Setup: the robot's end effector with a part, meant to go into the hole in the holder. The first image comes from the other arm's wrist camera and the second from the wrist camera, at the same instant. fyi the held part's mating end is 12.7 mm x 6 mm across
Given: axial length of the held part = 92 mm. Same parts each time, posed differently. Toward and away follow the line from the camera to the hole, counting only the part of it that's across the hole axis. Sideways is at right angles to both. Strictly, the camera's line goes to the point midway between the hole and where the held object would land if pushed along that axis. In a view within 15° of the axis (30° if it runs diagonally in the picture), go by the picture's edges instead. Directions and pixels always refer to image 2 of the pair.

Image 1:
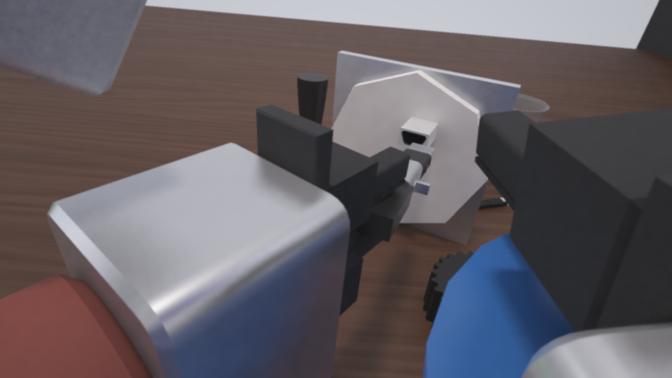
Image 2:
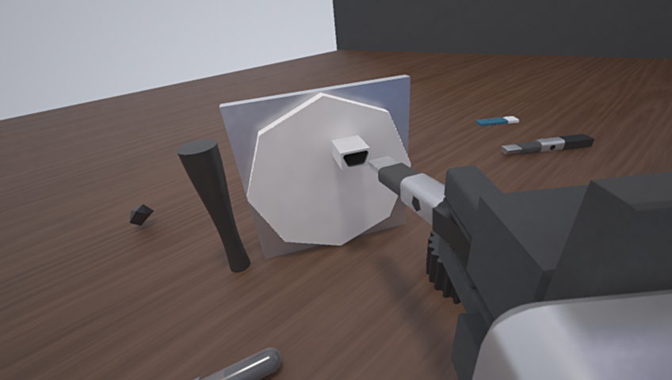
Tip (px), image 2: [378, 163]
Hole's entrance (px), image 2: [356, 159]
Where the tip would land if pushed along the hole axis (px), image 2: [371, 155]
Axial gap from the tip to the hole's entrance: 11.1 mm

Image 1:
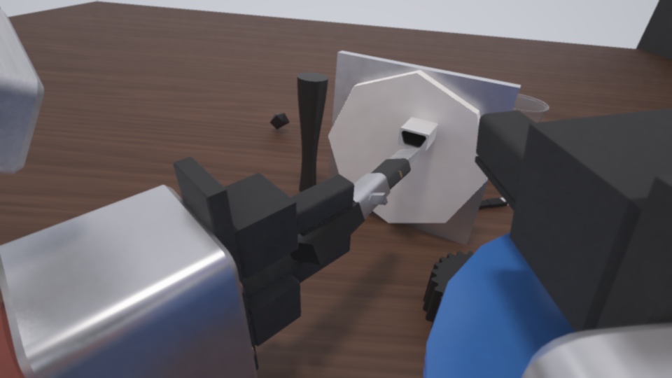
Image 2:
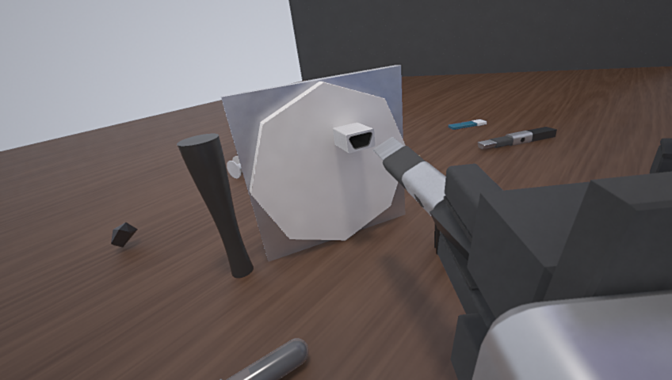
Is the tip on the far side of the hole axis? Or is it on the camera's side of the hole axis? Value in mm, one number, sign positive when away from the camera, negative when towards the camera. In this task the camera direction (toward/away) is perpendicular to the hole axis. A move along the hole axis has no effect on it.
+3.8
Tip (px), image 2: [384, 147]
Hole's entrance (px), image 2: [361, 141]
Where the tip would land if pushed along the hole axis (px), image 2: [368, 139]
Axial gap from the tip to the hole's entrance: 18.4 mm
